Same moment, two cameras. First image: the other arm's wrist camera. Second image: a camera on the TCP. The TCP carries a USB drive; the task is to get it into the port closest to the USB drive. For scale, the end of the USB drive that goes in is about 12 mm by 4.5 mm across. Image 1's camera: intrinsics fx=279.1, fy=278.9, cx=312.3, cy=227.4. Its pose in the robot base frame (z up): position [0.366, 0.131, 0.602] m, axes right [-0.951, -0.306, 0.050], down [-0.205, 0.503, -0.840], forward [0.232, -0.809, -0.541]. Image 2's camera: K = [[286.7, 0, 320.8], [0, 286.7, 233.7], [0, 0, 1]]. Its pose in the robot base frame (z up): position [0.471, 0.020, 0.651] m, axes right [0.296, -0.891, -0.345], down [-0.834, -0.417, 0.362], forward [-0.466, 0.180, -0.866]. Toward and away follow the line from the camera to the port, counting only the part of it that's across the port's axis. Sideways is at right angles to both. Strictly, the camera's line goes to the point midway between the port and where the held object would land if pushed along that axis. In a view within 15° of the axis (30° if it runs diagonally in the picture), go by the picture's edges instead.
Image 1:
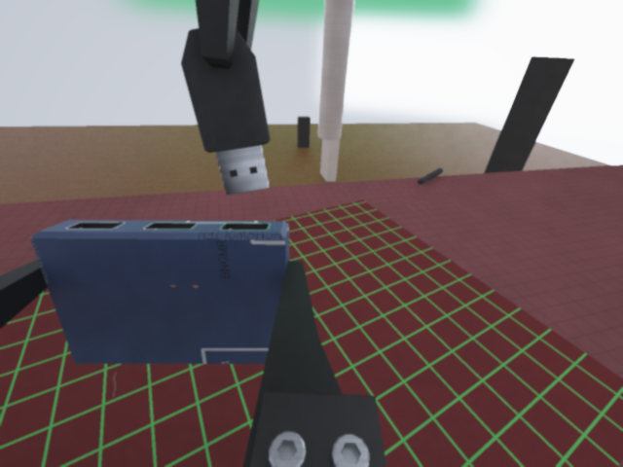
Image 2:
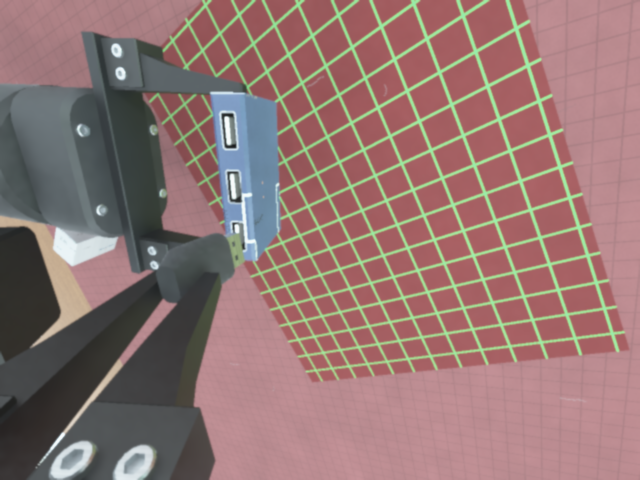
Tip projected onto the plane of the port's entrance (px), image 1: [250, 222]
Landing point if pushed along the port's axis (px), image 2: [246, 238]

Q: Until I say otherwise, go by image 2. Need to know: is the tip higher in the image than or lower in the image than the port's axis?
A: Lower

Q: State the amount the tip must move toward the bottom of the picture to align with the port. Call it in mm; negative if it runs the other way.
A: -2.8
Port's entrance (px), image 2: [238, 236]
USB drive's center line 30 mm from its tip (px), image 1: [221, 70]
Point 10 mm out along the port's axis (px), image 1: [243, 192]
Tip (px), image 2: [237, 247]
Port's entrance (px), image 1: [245, 226]

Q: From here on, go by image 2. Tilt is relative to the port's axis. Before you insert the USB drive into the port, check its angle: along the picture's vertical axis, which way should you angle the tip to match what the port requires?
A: Up

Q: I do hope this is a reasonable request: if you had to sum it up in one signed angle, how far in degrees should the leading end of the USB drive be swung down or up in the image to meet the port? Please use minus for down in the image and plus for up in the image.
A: +9°

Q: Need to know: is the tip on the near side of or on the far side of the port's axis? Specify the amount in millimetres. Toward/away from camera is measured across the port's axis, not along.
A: Near side, 1.9 mm
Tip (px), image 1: [248, 189]

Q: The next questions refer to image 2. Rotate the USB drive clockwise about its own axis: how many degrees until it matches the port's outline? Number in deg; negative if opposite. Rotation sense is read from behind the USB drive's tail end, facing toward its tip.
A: 11

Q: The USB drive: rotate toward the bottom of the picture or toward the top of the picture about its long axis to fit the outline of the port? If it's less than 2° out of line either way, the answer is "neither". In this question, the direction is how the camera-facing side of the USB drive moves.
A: Down
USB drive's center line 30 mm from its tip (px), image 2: [187, 274]
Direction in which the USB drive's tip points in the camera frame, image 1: [0.12, 0.90, 0.42]

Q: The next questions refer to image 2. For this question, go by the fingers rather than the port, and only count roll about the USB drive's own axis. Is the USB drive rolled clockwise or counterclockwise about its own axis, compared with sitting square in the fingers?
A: Counterclockwise
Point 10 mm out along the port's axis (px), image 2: [228, 245]
